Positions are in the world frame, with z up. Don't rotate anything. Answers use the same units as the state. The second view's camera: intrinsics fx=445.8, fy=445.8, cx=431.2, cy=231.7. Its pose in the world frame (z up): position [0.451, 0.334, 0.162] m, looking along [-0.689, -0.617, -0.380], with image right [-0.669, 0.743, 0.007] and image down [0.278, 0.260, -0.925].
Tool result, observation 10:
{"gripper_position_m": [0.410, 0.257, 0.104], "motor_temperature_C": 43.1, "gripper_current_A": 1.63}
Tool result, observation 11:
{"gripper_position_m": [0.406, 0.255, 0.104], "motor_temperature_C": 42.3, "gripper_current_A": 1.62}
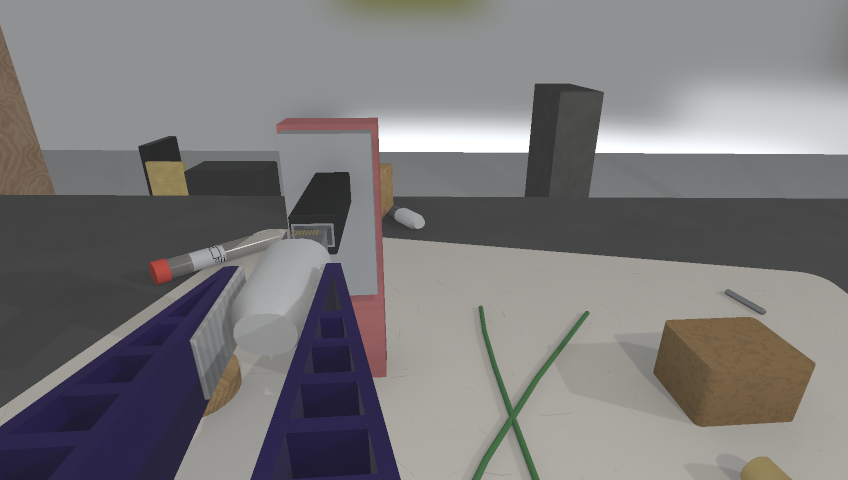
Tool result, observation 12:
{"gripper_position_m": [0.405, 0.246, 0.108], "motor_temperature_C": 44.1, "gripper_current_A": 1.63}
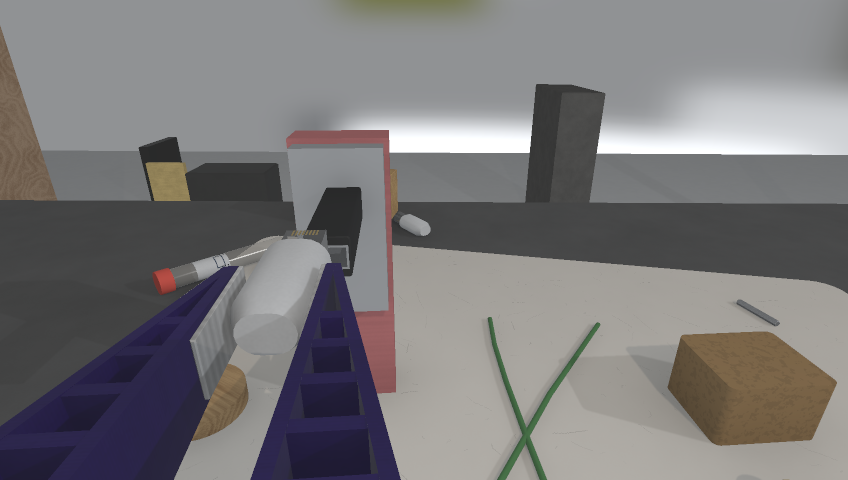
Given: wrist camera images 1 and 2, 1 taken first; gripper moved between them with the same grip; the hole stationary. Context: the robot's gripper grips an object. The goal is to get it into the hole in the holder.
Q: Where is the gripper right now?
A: [0.405, 0.246, 0.108]
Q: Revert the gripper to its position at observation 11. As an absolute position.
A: [0.406, 0.255, 0.104]
